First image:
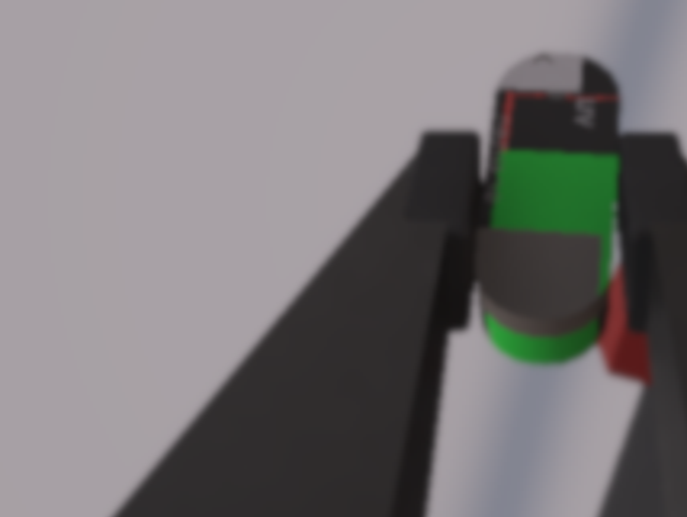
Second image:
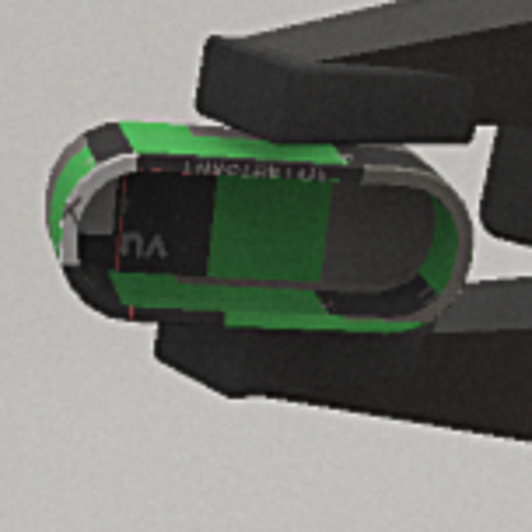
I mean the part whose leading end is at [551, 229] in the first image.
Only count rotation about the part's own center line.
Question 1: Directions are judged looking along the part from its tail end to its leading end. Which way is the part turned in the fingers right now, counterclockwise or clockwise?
Clockwise
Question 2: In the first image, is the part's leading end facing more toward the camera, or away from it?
Away
